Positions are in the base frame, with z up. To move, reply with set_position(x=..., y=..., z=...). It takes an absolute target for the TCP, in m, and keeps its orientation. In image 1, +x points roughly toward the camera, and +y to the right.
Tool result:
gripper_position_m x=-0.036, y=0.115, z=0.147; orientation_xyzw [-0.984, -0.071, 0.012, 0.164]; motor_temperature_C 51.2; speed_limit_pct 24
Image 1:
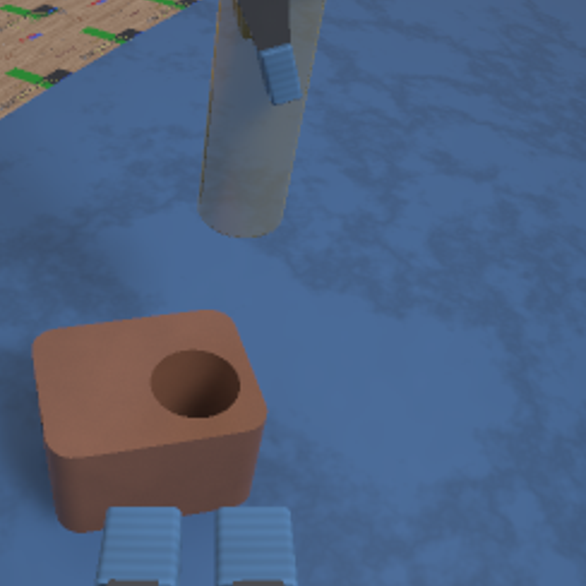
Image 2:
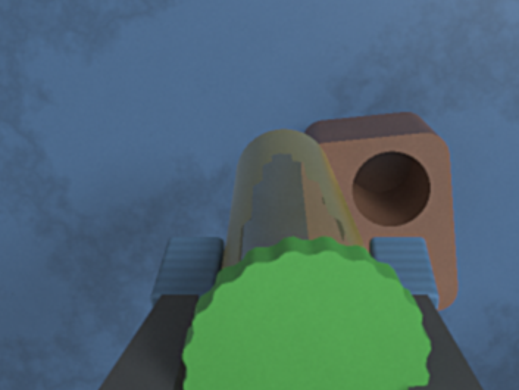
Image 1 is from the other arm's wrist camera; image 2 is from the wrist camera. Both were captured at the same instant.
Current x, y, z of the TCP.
x=-0.036, y=0.115, z=0.147
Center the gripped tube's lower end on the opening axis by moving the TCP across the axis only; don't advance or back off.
set_position(x=0.005, y=0.103, z=0.147)
